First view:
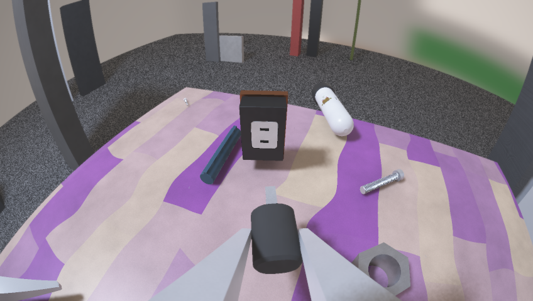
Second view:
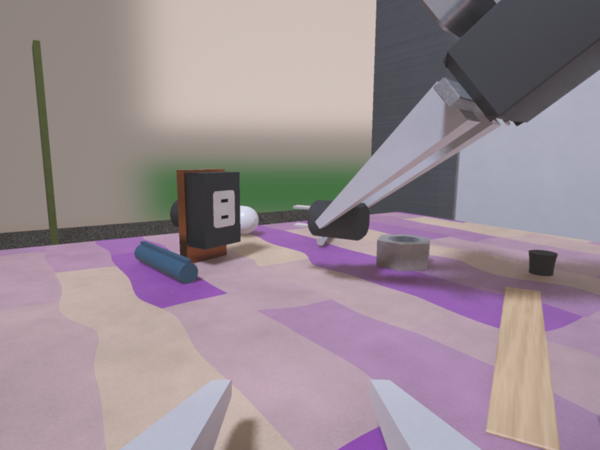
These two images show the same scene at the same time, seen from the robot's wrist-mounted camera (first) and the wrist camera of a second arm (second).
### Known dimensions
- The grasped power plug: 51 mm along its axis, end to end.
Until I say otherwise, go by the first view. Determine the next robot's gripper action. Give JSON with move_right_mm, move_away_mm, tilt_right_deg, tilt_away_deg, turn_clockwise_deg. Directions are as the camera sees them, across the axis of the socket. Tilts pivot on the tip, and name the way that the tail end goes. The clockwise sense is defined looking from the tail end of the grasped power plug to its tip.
{"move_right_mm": -6.0, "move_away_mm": -0.1, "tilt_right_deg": -5, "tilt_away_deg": 0, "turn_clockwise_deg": 2}
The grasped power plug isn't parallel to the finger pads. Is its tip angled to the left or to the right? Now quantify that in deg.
left, 5°
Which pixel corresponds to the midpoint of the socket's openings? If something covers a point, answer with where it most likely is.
(264, 135)
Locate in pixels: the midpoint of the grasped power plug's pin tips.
(270, 193)
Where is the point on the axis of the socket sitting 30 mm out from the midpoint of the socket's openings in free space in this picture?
(262, 158)
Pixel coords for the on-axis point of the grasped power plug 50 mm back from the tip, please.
(278, 266)
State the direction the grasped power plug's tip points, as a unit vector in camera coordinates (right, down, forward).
[-0.09, -0.63, 0.77]
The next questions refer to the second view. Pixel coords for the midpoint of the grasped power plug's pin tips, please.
(295, 215)
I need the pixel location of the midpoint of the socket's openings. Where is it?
(224, 208)
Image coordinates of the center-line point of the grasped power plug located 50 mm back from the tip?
(362, 221)
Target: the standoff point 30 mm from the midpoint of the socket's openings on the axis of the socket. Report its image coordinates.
(253, 212)
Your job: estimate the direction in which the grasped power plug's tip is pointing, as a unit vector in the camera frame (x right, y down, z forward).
[-0.86, -0.09, 0.50]
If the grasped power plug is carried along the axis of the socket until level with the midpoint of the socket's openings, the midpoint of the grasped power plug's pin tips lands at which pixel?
(230, 208)
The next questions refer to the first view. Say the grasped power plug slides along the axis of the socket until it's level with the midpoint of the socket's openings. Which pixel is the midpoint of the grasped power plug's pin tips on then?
(271, 136)
